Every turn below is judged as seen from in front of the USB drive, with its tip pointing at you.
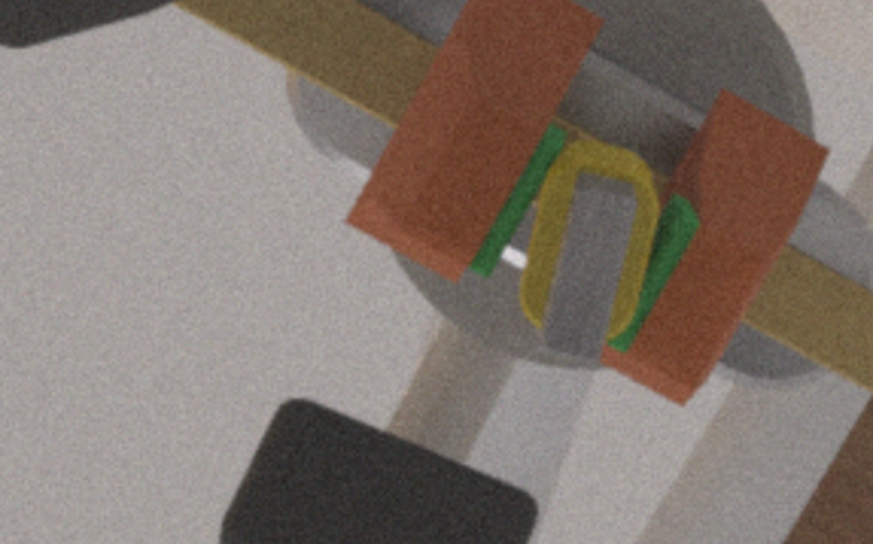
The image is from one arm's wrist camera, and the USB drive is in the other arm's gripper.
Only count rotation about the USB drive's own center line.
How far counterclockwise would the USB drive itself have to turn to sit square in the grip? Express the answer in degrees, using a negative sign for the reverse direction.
-16
